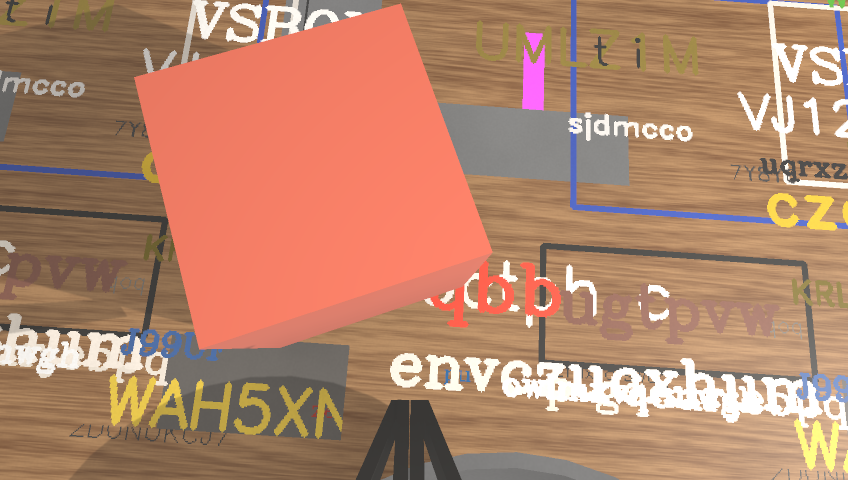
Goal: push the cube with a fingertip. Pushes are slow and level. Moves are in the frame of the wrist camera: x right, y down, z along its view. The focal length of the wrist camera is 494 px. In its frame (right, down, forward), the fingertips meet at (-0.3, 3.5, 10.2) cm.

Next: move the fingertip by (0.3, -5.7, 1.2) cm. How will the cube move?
It slides, and turns counterclockwise by about 35° (seen from above).
